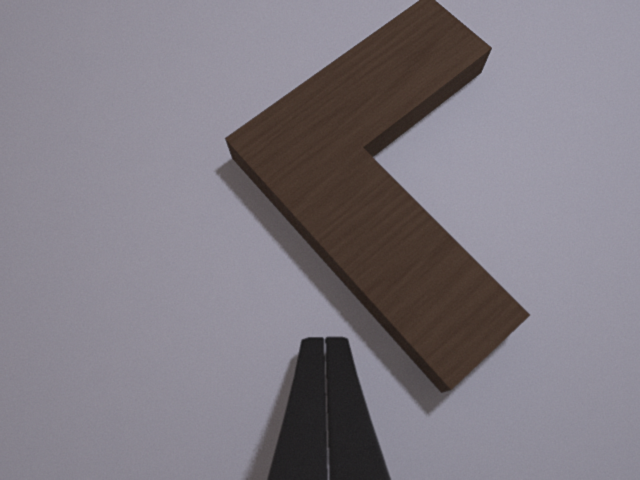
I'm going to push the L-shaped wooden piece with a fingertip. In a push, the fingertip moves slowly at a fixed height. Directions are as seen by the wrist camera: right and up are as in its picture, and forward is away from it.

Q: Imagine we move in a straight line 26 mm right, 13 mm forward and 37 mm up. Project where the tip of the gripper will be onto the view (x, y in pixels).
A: (421, 196)

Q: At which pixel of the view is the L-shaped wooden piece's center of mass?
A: (377, 169)

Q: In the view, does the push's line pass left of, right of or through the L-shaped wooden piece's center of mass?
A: Right of it

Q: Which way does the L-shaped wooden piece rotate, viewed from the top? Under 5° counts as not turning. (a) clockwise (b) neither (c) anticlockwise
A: c
